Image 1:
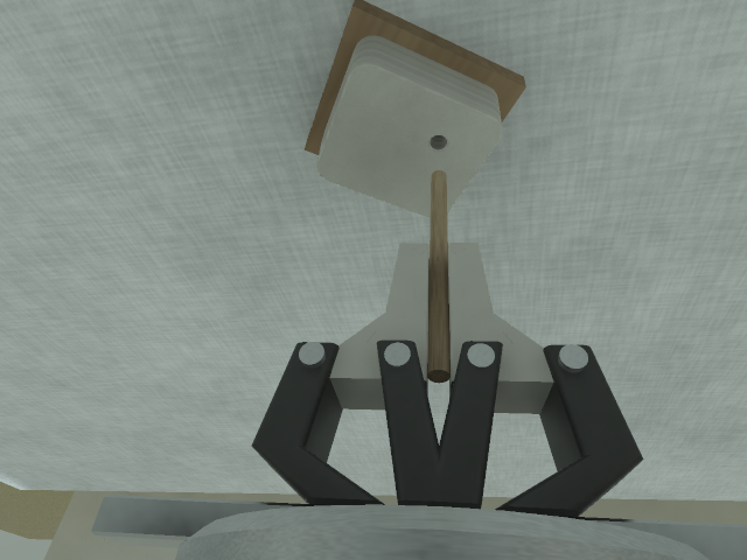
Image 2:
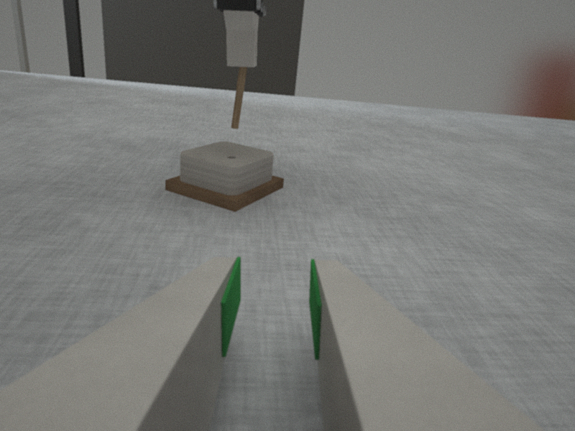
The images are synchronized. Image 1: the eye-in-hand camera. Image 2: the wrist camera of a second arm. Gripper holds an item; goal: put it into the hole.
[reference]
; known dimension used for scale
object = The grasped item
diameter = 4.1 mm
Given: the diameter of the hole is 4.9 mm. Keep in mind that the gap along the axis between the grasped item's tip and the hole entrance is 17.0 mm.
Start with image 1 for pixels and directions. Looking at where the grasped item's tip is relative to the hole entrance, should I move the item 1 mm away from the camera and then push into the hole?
No. Tilt the item's tail end 5° away from the camera, pivoting on its tip. Then make that move, and push it straight in.
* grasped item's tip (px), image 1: [438, 176]
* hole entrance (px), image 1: [438, 143]
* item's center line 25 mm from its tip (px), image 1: [438, 237]
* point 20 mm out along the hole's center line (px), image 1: [438, 187]
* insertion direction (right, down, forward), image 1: [0.07, -0.77, 0.63]
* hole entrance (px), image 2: [231, 157]
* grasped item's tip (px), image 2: [234, 128]
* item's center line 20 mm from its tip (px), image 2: [239, 91]
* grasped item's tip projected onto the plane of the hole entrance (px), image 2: [233, 157]
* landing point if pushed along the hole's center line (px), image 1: [438, 139]
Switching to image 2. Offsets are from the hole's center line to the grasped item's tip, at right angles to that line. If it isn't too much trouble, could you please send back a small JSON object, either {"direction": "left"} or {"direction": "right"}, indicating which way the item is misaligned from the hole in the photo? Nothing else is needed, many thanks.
{"direction": "right"}
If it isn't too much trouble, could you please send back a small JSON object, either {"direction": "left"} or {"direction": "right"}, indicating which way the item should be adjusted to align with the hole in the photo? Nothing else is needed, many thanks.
{"direction": "left"}
